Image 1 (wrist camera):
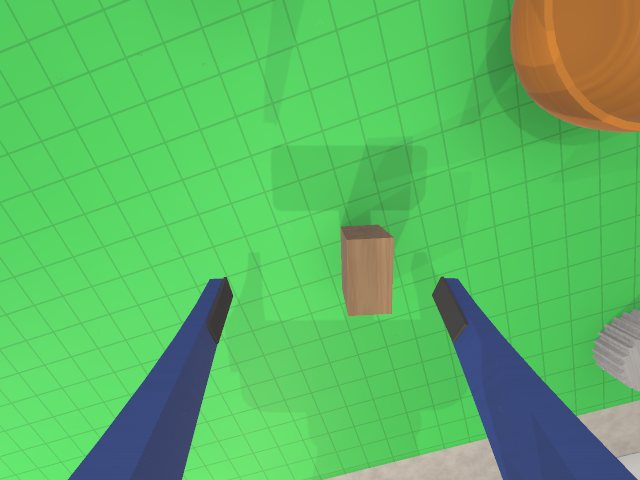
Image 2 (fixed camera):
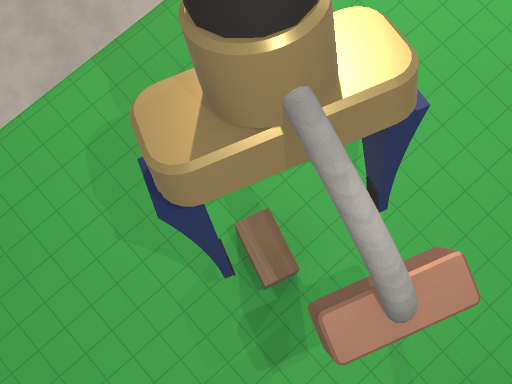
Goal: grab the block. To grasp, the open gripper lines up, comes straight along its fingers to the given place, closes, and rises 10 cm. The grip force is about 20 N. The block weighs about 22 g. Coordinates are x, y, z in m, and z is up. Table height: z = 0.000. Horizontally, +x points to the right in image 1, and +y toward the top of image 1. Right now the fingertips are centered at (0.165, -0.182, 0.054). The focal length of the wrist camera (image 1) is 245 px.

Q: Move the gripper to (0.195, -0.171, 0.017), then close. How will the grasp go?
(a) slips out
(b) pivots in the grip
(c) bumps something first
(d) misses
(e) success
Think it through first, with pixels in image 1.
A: Open fingertips: (301, 241) and (460, 241)
Their height above the table: 0.017 m
Way in: clear.
The fingers overlap it by 0.021 m from their tips.
Width at the pads: 0.026 m
Once gripped, the pads press on it head-on.
Weight: about 22 g
Center of mass: (364, 267)
The pads can hold that.
Answer: e

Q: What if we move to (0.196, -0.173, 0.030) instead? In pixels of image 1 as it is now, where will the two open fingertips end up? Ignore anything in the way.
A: (302, 250) and (475, 250)

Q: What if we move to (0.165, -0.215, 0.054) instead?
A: (236, 348) and (427, 347)

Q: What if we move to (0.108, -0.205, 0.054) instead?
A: (116, 331) and (314, 329)
